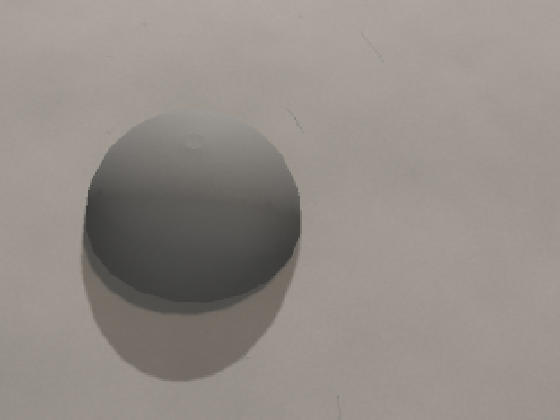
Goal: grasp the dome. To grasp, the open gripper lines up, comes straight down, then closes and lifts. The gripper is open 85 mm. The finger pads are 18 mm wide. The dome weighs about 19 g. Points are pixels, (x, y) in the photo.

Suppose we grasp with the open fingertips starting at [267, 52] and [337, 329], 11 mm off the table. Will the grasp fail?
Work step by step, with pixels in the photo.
Way in: clear.
The fingers overlap it by 9 mm from their tips.
They meet a corner or a slope.
That's too steep for friction to hold.
Answer: Yes
